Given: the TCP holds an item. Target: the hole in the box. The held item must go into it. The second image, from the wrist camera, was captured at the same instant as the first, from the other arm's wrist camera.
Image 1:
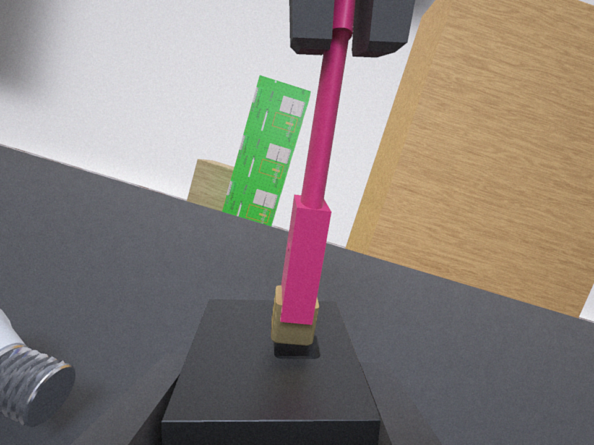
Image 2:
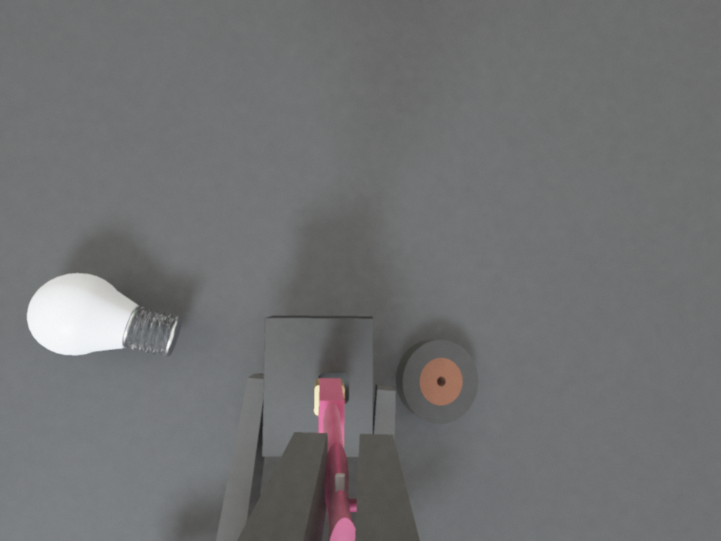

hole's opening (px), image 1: (296, 345)
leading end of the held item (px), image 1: (291, 332)
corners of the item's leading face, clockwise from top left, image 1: (272, 320), (308, 323), (311, 345), (271, 342)
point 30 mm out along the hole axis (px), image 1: (303, 219)
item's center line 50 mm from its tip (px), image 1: (326, 104)
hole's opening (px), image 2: (333, 388)
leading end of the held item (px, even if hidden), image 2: (328, 392)
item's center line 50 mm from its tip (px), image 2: (334, 454)
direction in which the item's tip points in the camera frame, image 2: [-0.09, 0.00, 1.00]
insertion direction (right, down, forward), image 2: [-0.01, 0.06, 1.00]
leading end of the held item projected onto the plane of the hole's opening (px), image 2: (329, 389)
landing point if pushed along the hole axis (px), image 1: (290, 346)
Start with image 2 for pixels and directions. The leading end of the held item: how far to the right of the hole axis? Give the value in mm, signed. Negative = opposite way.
-1
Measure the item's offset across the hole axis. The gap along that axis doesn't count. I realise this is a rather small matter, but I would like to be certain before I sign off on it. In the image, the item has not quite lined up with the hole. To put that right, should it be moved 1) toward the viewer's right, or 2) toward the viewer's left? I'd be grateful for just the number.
1
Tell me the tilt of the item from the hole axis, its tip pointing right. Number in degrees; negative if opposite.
-5
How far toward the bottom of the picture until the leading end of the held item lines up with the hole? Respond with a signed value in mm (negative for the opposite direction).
-1
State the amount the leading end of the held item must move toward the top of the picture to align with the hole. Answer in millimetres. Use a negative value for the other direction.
1
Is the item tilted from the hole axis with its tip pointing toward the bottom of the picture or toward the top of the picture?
up
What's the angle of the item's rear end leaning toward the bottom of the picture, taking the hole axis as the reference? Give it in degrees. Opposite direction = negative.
3
